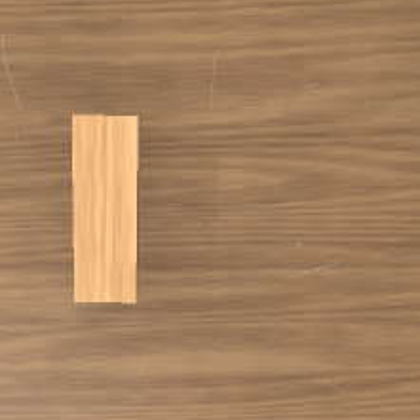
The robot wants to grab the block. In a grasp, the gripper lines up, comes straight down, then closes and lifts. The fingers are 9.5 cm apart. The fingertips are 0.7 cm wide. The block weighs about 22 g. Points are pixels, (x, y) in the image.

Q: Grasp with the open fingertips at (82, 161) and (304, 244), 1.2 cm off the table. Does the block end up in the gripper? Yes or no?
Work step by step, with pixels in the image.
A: Way in: a finger hits the block at (73, 167).
Answer: No
